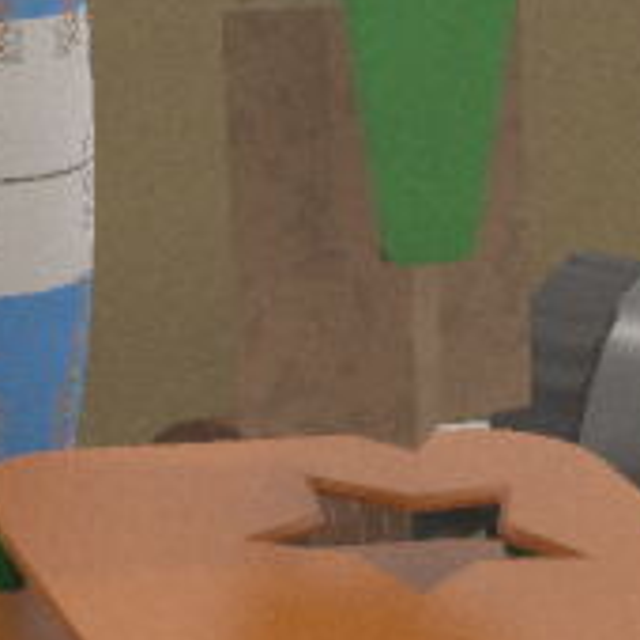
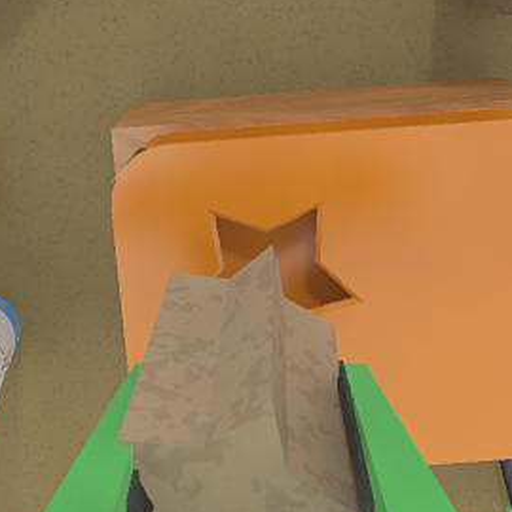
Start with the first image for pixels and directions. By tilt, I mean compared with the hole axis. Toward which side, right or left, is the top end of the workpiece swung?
left
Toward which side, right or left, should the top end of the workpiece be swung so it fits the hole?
right
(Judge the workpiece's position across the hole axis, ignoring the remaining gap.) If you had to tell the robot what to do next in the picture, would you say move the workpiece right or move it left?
I'd say move it right.
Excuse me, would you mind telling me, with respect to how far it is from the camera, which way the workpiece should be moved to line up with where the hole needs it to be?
Nearer the camera
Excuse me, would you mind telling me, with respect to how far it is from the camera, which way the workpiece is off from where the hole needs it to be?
Too far from the camera
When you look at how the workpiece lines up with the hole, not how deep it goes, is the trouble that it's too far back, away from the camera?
Yes
